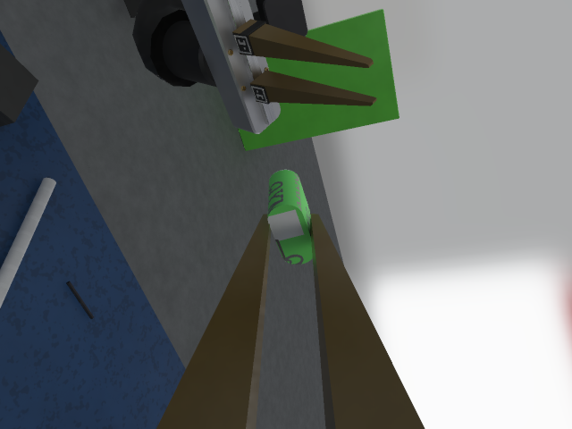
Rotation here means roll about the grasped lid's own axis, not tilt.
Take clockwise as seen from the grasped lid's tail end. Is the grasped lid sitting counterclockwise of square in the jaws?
yes
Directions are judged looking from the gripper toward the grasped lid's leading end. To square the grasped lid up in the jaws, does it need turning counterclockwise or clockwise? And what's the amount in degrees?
17° clockwise
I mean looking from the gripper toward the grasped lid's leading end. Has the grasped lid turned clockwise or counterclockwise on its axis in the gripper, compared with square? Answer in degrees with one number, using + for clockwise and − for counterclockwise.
-17
